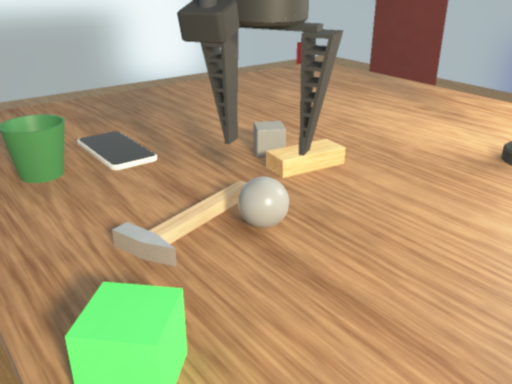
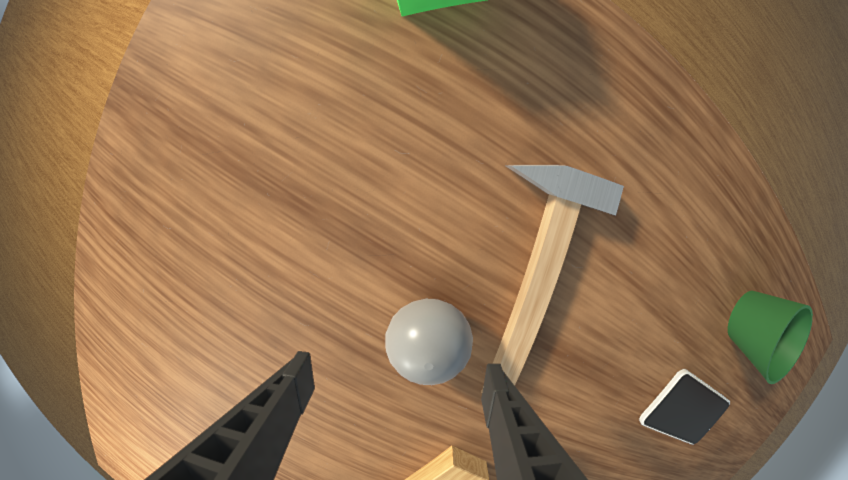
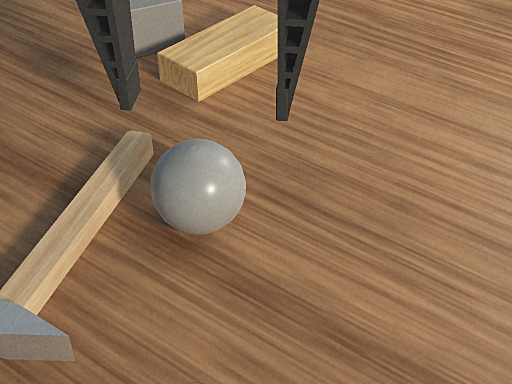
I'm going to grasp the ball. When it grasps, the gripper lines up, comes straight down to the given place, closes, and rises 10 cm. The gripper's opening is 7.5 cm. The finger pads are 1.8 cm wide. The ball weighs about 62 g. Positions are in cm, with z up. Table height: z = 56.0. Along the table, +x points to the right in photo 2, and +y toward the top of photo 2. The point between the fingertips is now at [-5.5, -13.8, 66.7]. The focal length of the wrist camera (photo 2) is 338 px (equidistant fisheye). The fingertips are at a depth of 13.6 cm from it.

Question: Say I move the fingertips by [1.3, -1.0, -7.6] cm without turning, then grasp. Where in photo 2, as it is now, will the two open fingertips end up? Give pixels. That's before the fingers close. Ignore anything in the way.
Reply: [370, 317] and [486, 322]

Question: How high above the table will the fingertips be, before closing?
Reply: 3.1 cm

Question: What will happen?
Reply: It's held firmly, and lifts cleanly.

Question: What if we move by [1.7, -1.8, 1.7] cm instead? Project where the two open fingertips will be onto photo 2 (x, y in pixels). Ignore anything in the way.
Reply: [347, 430] and [524, 435]

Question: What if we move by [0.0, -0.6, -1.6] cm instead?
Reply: [324, 363] and [478, 372]

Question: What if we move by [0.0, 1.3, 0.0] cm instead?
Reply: [308, 347] and [486, 358]

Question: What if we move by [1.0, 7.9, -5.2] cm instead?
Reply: [349, 179] and [496, 186]

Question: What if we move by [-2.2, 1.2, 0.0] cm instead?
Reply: [264, 343] and [433, 360]

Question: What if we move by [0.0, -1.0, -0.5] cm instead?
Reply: [319, 380] and [480, 391]

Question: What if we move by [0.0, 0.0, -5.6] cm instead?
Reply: [342, 316] and [470, 323]

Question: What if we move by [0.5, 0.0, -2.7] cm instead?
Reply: [337, 341] and [485, 349]
